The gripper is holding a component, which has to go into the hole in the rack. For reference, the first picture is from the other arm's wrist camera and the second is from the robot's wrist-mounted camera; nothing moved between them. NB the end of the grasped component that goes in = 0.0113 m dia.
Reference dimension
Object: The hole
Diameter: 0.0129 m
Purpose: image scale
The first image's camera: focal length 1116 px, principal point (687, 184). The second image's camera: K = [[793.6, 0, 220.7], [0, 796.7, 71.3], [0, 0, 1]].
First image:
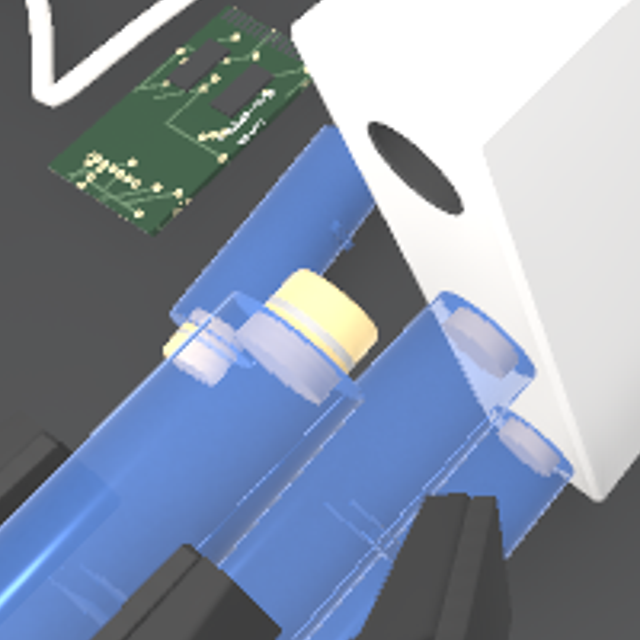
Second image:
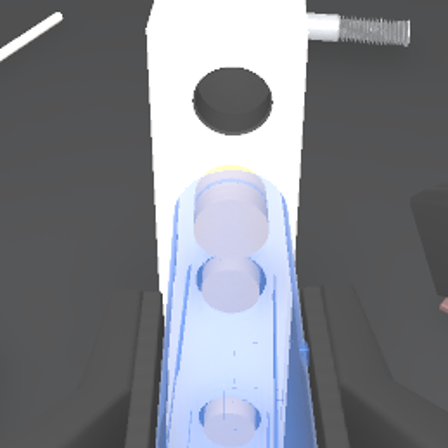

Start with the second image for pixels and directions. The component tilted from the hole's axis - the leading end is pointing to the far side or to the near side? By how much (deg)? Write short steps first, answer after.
If it were straight, the component would be seen about 38° from end-on
It's seen about 37° from end-on
Its tail end leans 38 - 37 = 1° to the near side, so its leading end points to the far side
Answer: 1° to the far side

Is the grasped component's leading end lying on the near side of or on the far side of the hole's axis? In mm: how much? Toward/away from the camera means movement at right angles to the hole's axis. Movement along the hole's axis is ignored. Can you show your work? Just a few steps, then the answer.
The second image: leading end at (230, 192), hole at (232, 101)
The first image: leading end at (339, 303), hole at (415, 169)
Let g be the gap along the axis, d the offset away from the second image's camera, and s the offset to the right in the second image
s ≈ 0.6 mm
In the second image it looks 14.3 mm out along the axis: 0.52 g + 0.85 d = 14.3
In the first image it looks 15.8 mm out along the axis: 0.96 g + 0.23 d - 0.14 s = 15.8
Solving: g = 14.7 mm, d = 7.9 mm
Answer: 7.9 mm to the far side

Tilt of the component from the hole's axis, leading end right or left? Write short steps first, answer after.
Leading end at (230, 192)
30 mm back along its center line: (233, 338)
If it were straight, that would be at (221, 340)
The difference has a component of 12.2 px right
At about 7.93 px/mm, that's 12.2 / 7.93 = 1.5 mm
Its tail end leans asin(1.5 / 30) = 3° that way, so its leading end points left
Answer: left

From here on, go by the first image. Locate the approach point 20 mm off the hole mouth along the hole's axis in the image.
(275, 304)

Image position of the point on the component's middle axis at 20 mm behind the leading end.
(200, 453)

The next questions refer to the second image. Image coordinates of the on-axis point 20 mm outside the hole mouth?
(227, 172)

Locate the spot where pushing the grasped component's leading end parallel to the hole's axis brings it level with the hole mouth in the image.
(233, 140)

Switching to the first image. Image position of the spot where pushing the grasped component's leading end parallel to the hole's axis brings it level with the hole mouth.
(433, 209)
